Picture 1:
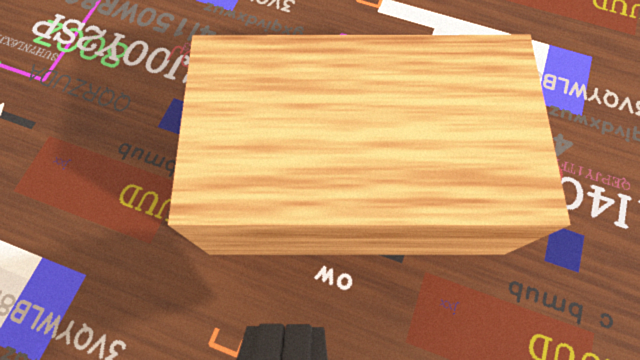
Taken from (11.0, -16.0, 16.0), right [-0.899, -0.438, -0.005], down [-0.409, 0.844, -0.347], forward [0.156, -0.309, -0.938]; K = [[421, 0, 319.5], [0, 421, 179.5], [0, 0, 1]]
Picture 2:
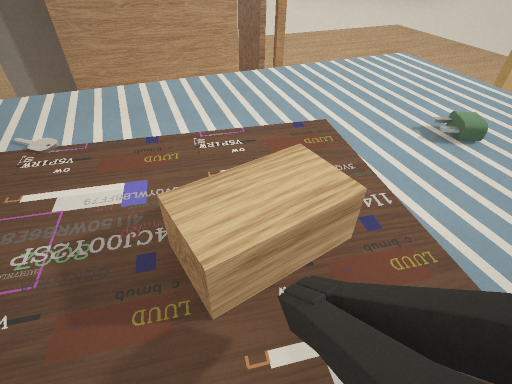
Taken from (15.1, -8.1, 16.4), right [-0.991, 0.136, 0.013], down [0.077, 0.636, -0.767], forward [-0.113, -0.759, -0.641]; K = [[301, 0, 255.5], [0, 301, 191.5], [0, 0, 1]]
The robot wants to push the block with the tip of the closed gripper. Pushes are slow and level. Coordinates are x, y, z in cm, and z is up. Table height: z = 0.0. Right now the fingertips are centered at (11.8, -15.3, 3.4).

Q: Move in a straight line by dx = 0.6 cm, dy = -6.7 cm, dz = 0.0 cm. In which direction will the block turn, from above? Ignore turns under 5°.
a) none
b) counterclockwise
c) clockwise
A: a
